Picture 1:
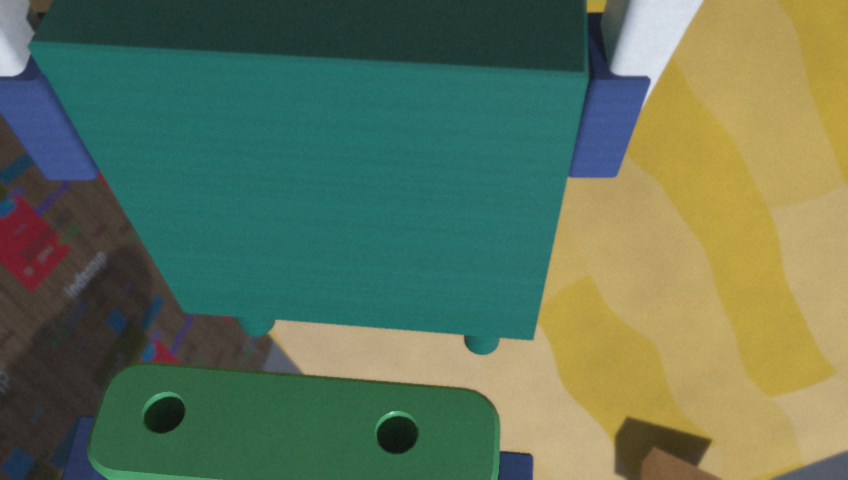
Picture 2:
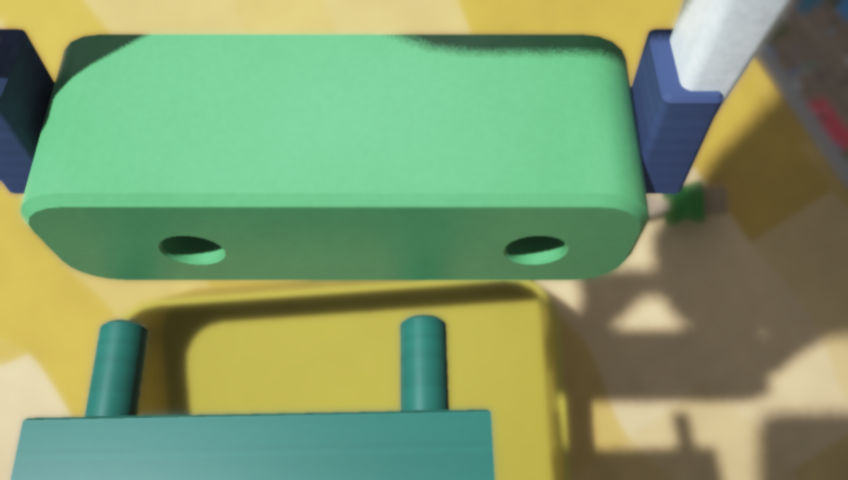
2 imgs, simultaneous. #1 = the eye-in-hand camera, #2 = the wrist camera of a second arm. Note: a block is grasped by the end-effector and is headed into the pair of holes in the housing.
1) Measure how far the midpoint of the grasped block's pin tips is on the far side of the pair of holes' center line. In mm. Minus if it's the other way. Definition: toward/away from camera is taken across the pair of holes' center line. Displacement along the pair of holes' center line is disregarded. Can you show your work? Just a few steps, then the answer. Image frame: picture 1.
Picture 1: tip at [369, 331], pair of holes at [279, 422]
Picture 2: tip at [274, 323], pair of holes at [364, 250]
Let g be the gap along the axis, d the offset away from picture 1's camera, and s the offset to the right in picture 1
s ≈ 18.1 mm
In picture 1 it looks 6.6 mm out along the axis: 0.37 g + 0.91 d - 0.17 s = 6.6
In picture 2 it looks 9.7 mm out along the axis: 0.9 g + 0.39 d + 0.22 s = 9.7
Solving: g = 2.1 mm, d = 9.8 mm
Answer: 9.8
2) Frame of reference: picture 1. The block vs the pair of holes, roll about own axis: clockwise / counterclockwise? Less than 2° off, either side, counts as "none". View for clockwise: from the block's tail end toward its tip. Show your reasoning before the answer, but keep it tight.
Across its tip, its midline runs from [242, 320] to [498, 341]
Matched to the pair of holes, that would run from [242, 322] to [498, 340]
So it's rolled about 1° clockwise
Answer: none
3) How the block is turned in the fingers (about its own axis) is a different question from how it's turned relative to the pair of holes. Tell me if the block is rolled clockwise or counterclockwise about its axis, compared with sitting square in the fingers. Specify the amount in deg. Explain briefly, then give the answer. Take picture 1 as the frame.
Across its tip, its midline runs from [242, 320] to [498, 341]
Square in the fingers, that would run from [239, 333] to [498, 328]
So it's rolled about 6° clockwise
Answer: 6° clockwise
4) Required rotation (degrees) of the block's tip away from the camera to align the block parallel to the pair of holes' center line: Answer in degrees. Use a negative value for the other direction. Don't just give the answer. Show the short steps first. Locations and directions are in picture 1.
Tip at [369, 331]
50 mm back along its center line: [332, 131]
If it were straight, that would be at [340, 138]
The difference has a component of 9.6 px farther from the camera
At about 6.79 px/mm, that's 9.6 / 6.79 = 1.4 mm
Its tail end leans asin(1.4 / 50) = 2° that way, so its tip points closer to the camera
Answer: 2
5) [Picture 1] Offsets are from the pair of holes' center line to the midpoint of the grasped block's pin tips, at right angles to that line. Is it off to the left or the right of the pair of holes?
right
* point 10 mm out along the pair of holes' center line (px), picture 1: [268, 400]
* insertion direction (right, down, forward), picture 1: [0.00, 0.53, 0.85]
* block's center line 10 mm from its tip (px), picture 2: [269, 400]
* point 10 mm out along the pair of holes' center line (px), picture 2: [360, 336]
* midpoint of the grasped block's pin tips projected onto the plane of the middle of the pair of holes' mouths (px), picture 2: [276, 306]
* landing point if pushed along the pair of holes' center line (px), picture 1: [369, 336]
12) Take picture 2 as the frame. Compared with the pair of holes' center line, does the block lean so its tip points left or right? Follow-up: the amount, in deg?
1° left
